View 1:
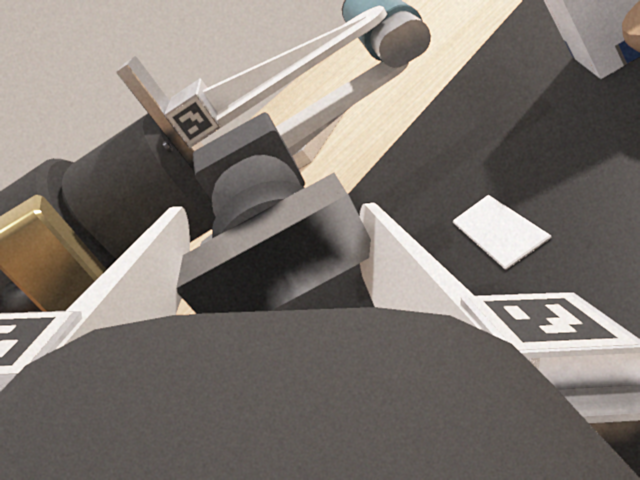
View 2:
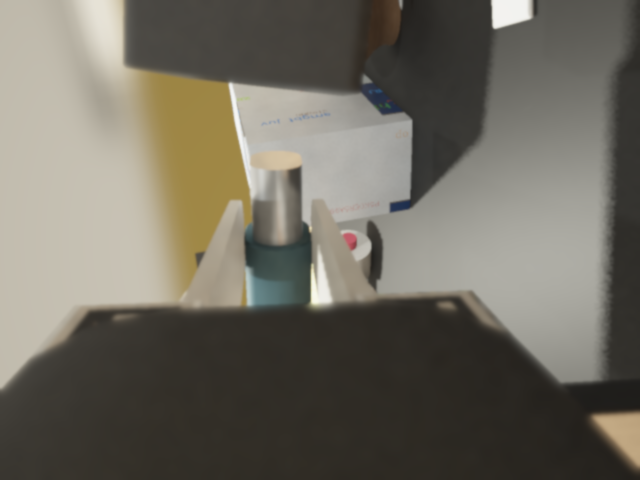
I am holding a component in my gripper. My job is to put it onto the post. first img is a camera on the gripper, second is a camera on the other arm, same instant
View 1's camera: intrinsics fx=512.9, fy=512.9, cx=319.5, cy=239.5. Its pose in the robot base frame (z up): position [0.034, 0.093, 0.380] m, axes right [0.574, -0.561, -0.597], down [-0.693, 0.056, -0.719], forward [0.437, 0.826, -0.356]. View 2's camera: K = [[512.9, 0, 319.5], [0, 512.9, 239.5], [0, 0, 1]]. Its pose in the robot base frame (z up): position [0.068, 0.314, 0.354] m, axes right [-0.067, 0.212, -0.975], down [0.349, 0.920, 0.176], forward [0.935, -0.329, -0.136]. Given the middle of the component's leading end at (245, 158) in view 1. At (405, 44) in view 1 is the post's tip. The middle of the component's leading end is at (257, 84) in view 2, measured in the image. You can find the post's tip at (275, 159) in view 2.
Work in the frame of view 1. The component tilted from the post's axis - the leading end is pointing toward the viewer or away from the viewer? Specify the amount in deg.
Toward, 5°
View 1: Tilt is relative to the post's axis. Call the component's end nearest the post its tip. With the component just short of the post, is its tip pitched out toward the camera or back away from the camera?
Out toward the camera
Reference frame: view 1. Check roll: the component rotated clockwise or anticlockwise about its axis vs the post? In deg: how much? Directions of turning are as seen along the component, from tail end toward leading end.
Clockwise, 5°
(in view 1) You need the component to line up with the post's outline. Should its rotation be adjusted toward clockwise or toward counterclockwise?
It should be adjusted toward counterclockwise.
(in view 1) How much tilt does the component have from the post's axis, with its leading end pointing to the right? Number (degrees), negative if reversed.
-9
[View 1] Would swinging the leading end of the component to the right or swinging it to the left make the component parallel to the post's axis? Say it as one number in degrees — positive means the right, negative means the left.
9
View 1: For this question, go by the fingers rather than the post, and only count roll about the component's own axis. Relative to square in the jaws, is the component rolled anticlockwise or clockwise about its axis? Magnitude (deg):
Anticlockwise, 27°
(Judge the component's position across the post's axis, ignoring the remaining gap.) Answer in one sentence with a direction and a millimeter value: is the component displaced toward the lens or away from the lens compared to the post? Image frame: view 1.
It is displaced 14.9 mm away from the lens.
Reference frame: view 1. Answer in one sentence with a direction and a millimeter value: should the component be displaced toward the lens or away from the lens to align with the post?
It should be displaced 14.9 mm toward the lens.
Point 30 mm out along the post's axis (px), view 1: (423, 60)
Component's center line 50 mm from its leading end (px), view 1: (265, 224)
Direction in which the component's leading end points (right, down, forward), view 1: [-0.24, -0.53, 0.81]
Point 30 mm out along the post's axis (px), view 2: (272, 49)
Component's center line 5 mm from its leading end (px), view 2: (260, 45)
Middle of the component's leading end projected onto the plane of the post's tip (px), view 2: (265, 279)
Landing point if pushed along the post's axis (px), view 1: (249, 132)
